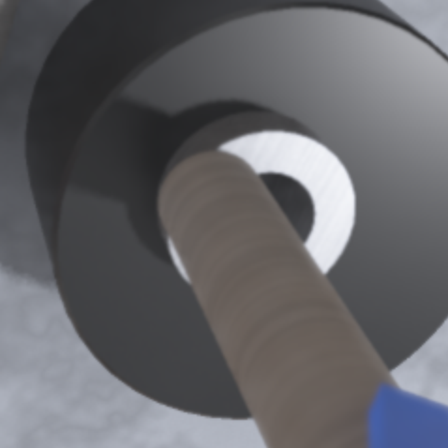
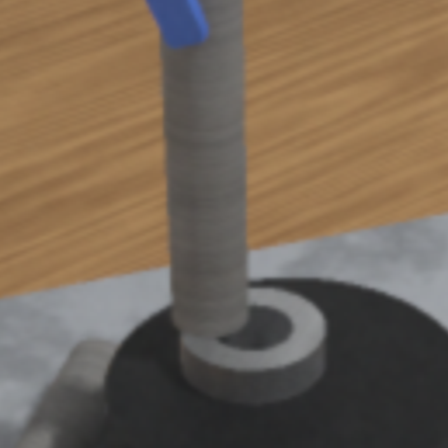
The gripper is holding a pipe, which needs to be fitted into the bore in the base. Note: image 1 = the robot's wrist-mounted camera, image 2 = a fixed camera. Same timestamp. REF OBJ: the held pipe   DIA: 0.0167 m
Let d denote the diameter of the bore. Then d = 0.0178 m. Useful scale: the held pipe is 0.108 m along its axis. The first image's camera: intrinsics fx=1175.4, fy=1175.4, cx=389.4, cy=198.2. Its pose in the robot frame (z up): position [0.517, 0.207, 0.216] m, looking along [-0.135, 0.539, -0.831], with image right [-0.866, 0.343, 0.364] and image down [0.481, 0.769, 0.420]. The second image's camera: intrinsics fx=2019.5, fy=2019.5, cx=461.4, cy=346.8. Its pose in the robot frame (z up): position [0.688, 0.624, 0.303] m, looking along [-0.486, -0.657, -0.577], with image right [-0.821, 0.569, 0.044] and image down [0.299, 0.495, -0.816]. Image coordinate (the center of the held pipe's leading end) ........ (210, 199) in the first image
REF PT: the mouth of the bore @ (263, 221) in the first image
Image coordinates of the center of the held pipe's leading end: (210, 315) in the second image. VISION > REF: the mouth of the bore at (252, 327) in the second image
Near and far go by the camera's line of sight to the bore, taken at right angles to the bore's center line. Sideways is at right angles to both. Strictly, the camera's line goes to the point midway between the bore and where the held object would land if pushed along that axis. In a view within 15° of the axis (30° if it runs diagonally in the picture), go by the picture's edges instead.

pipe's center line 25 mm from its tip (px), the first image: (253, 274)
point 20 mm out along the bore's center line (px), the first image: (300, 279)
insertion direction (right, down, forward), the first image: [-0.36, -0.42, 0.83]
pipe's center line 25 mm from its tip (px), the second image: (207, 218)
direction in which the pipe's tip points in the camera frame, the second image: [-0.05, 0.81, 0.58]
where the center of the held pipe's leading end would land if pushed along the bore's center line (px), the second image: (210, 316)
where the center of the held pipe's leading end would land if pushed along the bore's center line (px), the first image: (210, 198)

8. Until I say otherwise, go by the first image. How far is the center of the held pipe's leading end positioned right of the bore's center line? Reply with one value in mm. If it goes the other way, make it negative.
-5.5

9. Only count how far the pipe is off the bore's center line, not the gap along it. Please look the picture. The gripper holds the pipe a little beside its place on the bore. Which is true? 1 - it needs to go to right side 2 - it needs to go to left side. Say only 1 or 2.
1

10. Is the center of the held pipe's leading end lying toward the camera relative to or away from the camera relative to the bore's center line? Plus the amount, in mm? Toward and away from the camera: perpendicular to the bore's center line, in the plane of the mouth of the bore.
toward, 8.7 mm

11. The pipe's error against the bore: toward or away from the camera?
Toward

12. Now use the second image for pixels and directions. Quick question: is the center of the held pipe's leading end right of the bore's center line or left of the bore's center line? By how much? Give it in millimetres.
left, 9.1 mm

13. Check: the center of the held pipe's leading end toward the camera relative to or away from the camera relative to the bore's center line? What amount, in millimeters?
away, 4.7 mm

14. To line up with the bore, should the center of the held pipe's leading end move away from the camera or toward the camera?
toward
